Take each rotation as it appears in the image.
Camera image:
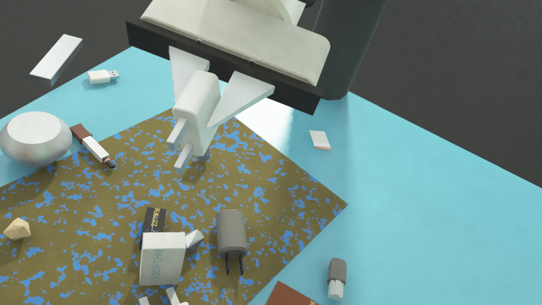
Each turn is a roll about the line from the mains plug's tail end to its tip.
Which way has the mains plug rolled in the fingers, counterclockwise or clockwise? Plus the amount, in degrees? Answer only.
counterclockwise, 12 degrees
